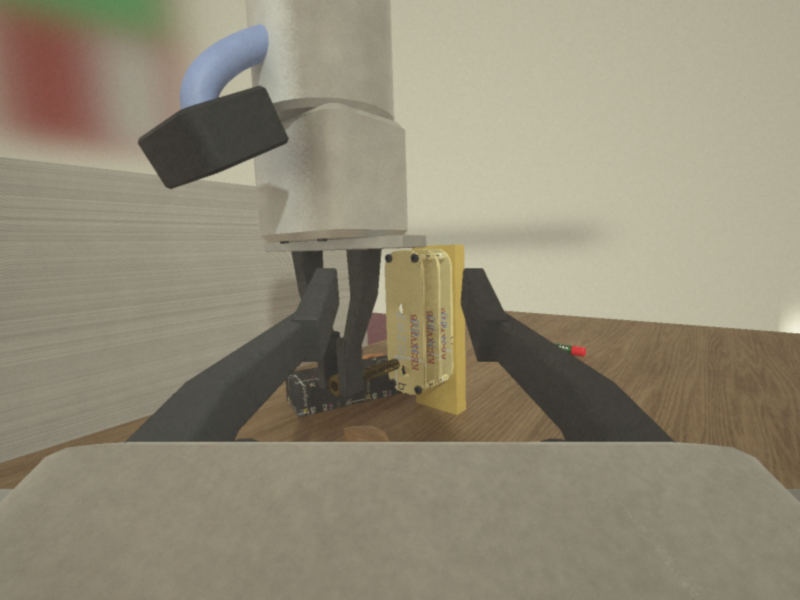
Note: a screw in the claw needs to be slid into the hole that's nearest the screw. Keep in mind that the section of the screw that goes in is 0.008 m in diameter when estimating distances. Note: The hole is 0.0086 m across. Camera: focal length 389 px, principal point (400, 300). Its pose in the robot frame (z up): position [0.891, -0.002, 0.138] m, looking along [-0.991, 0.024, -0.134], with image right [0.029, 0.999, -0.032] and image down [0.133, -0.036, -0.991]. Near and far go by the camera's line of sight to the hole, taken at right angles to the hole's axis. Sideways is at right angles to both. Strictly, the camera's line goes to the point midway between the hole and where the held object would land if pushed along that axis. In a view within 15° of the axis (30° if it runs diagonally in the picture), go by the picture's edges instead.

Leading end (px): (396, 363)
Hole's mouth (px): (403, 371)
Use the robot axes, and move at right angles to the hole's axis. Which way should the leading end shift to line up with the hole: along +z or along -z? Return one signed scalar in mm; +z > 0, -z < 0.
-9.3
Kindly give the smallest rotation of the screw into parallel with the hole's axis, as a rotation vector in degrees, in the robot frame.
[0, 0, 0]
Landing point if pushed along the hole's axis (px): (406, 359)
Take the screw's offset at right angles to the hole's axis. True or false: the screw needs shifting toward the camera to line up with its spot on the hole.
False
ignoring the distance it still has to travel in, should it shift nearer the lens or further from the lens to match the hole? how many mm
further from the lens, 6.8 mm
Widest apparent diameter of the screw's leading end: 11 px
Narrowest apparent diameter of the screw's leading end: 8 px
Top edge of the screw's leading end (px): (394, 358)
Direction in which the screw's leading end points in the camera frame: [0.66, -0.12, 0.74]
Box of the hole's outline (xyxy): [399, 365, 408, 377]
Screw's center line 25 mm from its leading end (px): (369, 373)
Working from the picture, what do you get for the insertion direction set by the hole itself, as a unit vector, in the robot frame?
[-0.73, 0.68, 0.00]
